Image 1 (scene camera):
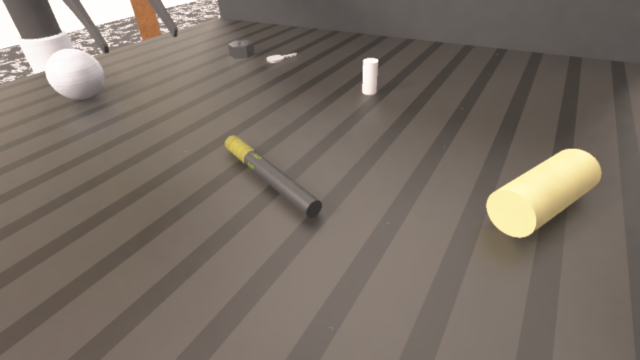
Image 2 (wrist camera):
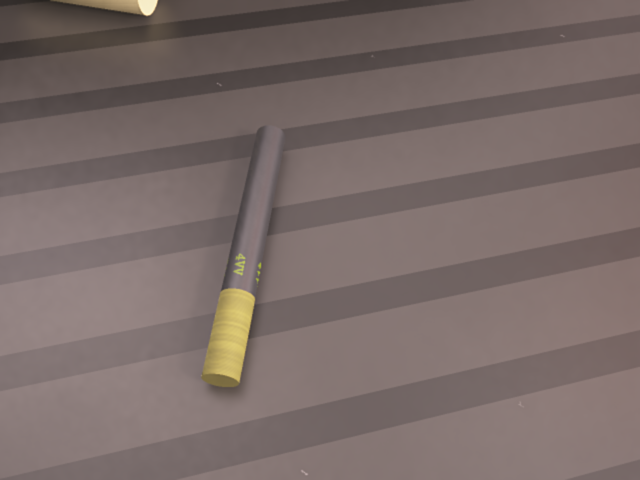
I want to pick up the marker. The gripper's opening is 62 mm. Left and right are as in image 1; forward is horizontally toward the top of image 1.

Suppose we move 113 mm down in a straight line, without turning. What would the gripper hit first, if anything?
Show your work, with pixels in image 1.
Path of the gripper's tip: [143, 41] to [177, 145]
Height above the table: 107 mm to -6 mm
After 104 mm, a finger hits the table at [146, 151].
Answer: The table
